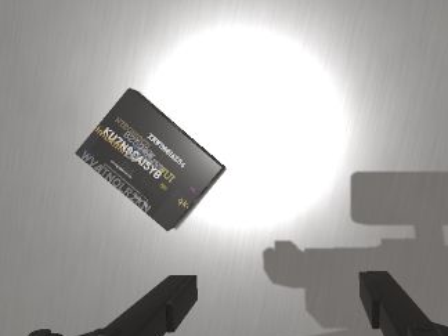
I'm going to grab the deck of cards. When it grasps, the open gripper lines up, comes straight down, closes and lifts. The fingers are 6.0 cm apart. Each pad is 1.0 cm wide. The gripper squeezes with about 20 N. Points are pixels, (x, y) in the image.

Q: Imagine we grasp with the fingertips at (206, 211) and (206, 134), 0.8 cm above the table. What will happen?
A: It slips out as the fingers close.
